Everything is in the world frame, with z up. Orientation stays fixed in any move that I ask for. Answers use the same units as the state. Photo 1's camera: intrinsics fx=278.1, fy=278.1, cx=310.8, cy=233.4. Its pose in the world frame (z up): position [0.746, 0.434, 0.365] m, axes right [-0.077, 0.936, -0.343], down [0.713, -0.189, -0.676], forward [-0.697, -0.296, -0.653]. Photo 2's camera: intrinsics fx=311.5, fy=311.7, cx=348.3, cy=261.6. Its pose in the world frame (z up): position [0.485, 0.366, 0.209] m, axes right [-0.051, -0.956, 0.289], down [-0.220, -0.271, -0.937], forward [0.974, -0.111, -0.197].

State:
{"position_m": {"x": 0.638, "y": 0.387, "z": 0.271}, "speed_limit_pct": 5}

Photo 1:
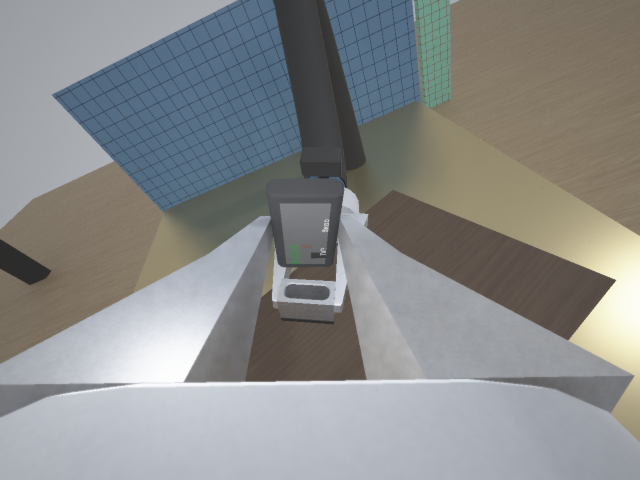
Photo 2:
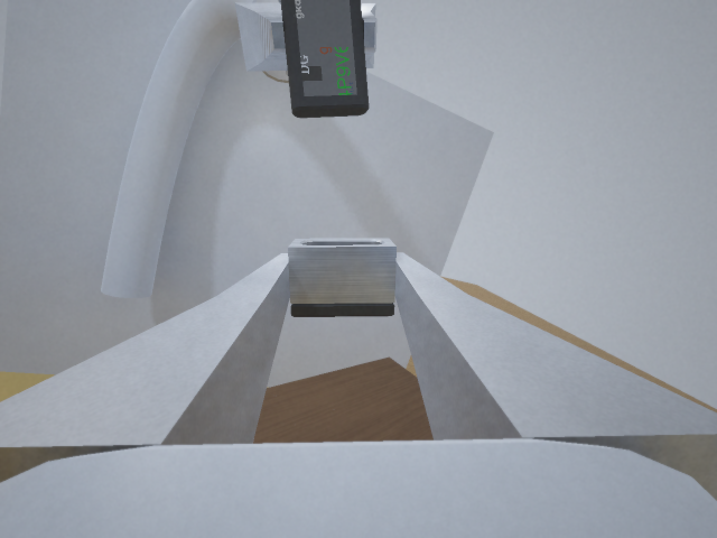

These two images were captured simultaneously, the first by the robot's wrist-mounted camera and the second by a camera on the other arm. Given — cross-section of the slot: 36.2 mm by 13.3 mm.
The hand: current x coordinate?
0.638
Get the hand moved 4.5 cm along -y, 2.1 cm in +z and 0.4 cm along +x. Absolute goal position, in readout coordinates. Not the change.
{"x": 0.642, "y": 0.342, "z": 0.292}
